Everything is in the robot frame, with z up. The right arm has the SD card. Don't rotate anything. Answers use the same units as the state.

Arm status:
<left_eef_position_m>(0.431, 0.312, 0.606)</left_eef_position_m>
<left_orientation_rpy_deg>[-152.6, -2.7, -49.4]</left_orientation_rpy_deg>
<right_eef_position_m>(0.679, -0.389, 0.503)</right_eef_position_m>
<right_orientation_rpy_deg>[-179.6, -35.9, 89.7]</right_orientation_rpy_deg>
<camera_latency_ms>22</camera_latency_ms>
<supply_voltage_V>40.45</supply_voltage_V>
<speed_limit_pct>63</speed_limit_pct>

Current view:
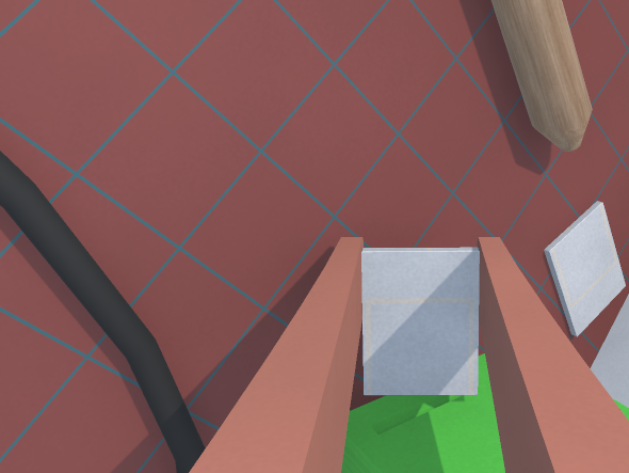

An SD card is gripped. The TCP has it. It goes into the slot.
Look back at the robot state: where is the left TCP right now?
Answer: (0.431, 0.312, 0.606)
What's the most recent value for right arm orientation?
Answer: [-179.6, -35.9, 89.7]
